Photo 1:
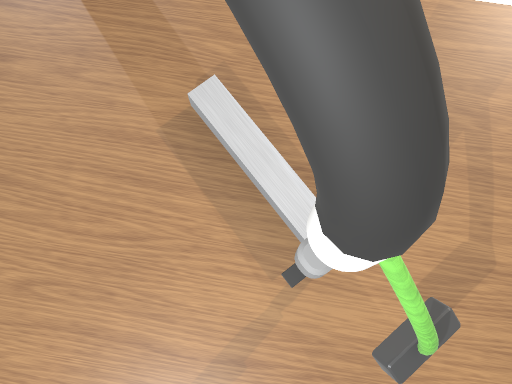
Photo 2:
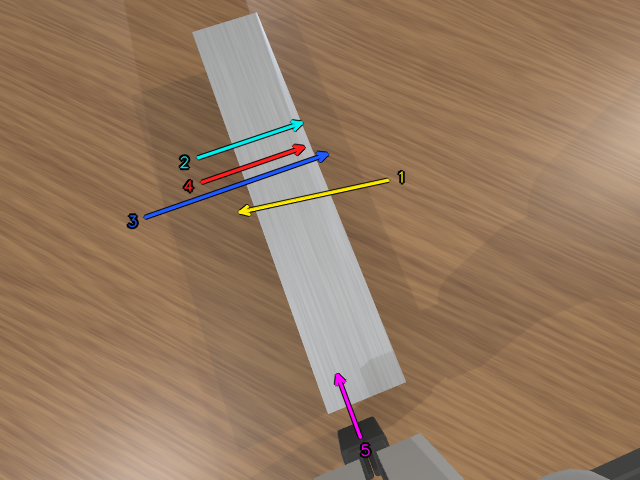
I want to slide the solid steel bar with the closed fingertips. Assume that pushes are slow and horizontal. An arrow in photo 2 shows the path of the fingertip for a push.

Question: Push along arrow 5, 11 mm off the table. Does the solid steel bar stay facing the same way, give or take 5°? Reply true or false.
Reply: true
